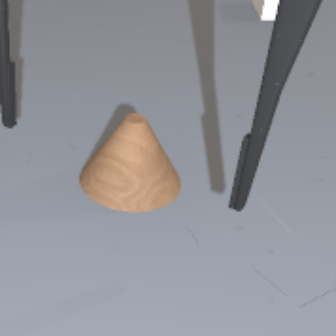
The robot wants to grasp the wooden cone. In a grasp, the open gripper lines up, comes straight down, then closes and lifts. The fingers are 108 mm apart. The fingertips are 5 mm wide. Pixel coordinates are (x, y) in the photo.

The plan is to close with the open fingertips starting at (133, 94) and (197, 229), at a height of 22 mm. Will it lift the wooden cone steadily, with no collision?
No.
